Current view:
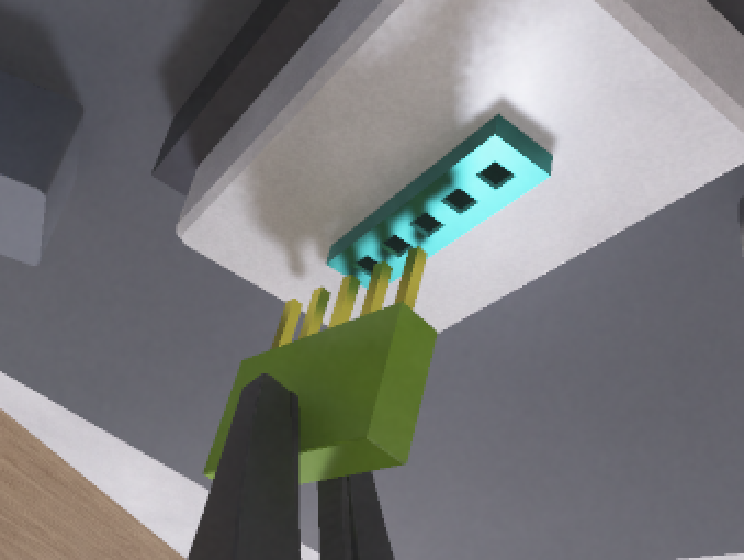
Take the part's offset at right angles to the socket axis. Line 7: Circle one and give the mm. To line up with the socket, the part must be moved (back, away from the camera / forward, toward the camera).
Forward, toward the camera, 17.4 mm
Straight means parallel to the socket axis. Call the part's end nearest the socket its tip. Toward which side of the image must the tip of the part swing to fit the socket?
Left
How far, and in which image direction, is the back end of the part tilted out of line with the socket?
2.7° to the left
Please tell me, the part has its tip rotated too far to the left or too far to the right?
Too far to the right.
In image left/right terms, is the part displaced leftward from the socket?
Yes
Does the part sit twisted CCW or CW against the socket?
It sits twisted 10.1° CW.
